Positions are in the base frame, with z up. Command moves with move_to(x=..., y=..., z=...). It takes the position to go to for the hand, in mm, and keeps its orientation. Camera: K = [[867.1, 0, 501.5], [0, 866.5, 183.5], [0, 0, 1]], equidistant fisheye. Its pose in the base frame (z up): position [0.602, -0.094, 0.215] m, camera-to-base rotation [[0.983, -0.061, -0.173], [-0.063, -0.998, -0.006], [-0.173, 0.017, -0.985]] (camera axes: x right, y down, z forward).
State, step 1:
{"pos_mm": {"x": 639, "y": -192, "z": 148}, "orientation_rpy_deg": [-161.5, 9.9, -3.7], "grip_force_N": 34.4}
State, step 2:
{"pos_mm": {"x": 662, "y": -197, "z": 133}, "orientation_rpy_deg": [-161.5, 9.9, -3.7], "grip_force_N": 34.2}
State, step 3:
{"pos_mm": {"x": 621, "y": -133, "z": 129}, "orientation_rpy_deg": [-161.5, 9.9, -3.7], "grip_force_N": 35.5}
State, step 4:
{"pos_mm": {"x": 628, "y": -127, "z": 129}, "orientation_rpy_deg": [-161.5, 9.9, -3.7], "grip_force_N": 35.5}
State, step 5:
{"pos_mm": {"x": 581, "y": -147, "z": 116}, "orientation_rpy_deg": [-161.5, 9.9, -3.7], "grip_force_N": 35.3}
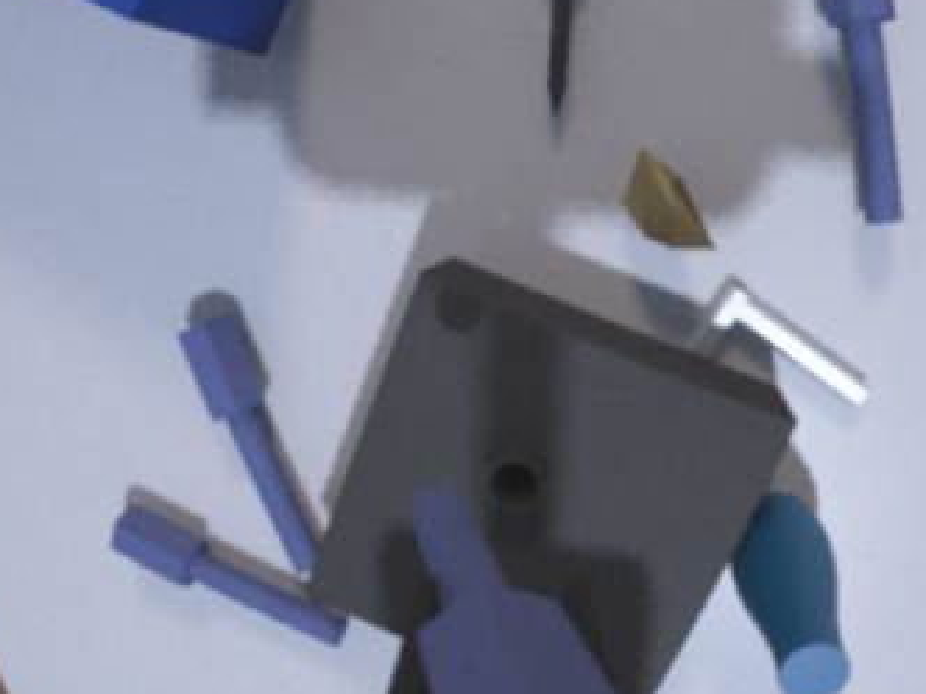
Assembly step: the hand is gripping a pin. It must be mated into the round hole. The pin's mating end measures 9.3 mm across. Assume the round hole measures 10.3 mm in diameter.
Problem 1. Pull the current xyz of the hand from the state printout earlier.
{"x": 581, "y": -147, "z": 116}
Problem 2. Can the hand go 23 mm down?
move_to(x=581, y=-147, z=93)
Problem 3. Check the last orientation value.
[-161.5, 9.9, -3.7]
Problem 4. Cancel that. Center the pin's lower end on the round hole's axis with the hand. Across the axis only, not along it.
move_to(x=586, y=-159, z=116)
